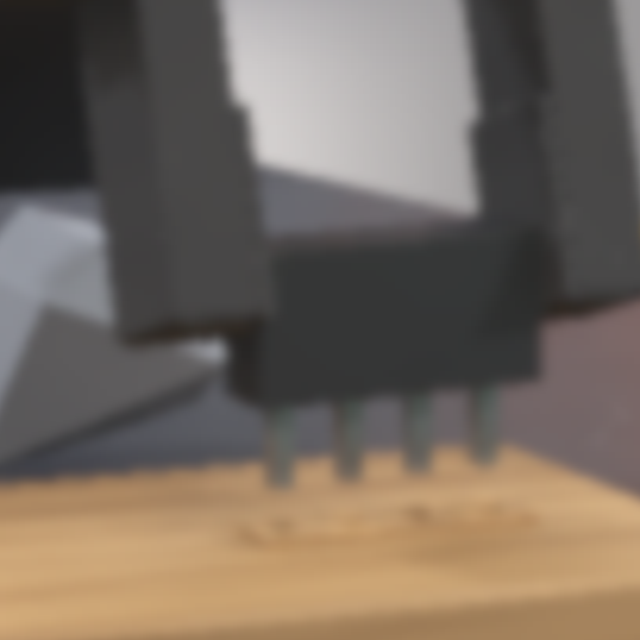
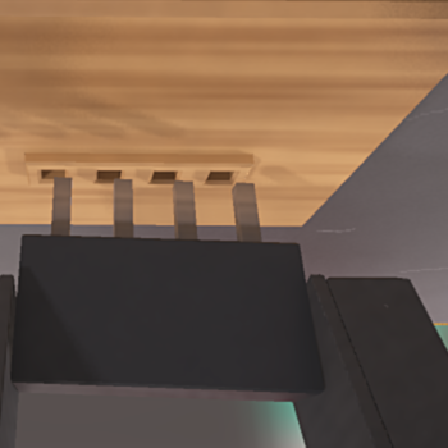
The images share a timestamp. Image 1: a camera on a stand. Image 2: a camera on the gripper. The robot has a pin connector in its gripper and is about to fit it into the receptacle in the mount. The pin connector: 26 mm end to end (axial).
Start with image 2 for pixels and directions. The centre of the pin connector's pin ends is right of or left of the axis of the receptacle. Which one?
Right

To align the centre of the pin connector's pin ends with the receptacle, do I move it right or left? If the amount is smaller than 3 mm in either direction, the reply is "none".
none

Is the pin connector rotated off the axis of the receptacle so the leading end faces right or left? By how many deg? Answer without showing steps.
Right, 1°

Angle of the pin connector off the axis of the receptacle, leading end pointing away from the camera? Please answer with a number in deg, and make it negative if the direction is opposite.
+1

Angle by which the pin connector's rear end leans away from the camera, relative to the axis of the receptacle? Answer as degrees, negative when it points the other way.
-1

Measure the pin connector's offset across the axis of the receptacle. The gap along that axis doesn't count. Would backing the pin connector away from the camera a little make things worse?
No

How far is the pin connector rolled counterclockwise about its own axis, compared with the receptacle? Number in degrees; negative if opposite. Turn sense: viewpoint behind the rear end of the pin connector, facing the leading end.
0
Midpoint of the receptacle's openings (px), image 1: (388, 514)
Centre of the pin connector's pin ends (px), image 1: (382, 475)
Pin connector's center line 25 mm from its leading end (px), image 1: (382, 241)
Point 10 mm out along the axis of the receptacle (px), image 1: (390, 420)
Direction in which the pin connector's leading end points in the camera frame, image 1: [0.02, 0.99, 0.14]
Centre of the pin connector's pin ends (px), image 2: (152, 183)
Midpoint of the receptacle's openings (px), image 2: (136, 177)
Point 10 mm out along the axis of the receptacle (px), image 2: (140, 244)
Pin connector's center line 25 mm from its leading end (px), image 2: (160, 383)
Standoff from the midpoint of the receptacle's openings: 3.0 mm
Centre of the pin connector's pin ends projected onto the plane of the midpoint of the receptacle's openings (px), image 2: (151, 163)
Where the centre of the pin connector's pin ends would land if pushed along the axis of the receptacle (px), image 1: (382, 503)

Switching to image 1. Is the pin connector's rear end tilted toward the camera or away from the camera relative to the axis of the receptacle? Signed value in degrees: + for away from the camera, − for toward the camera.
0

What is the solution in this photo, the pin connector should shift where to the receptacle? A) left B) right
B

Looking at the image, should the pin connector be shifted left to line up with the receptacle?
No
